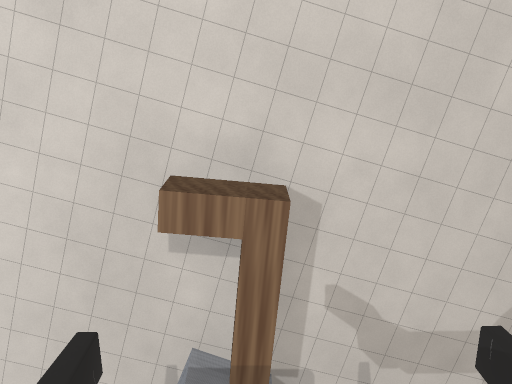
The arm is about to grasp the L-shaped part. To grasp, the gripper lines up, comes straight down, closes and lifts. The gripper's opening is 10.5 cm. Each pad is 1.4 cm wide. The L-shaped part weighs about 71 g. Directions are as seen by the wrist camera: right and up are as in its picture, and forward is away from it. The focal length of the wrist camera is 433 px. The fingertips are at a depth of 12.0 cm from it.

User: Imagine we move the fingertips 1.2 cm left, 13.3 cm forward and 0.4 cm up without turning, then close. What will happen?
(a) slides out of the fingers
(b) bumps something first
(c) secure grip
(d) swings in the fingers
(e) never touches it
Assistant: c

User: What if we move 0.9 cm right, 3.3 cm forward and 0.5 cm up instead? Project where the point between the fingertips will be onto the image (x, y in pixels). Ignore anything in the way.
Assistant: (308, 302)

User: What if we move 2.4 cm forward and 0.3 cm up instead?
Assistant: (284, 313)

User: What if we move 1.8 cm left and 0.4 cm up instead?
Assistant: (226, 334)

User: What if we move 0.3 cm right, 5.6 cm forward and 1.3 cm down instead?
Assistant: (286, 332)

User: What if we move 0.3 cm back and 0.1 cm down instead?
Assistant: (290, 356)

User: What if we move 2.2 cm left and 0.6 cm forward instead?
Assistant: (212, 343)
